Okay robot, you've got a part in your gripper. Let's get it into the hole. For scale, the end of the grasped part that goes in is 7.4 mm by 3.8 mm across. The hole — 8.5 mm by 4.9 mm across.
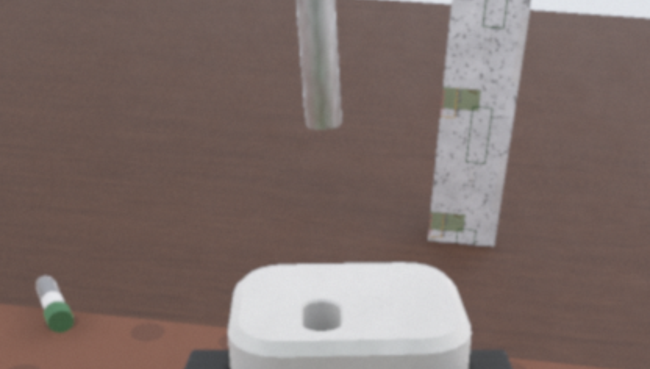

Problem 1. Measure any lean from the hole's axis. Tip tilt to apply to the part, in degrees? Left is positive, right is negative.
+3°
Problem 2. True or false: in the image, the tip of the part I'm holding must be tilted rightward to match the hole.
False
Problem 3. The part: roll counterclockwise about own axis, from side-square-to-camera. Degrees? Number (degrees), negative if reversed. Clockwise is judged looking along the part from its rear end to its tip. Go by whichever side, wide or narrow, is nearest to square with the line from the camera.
+2
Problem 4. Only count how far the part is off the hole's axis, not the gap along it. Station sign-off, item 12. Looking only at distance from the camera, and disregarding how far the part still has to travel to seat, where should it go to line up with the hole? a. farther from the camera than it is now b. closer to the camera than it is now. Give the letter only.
a
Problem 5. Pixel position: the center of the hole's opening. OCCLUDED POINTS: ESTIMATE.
(321, 314)
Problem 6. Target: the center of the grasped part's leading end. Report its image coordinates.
(323, 121)
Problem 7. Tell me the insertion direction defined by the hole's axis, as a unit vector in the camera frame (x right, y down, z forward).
[0.00, 0.86, 0.51]
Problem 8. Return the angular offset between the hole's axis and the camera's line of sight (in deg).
63
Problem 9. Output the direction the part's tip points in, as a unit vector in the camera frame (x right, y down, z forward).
[0.05, 0.86, 0.51]
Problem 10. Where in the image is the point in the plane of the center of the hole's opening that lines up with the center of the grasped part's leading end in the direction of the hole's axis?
(325, 322)
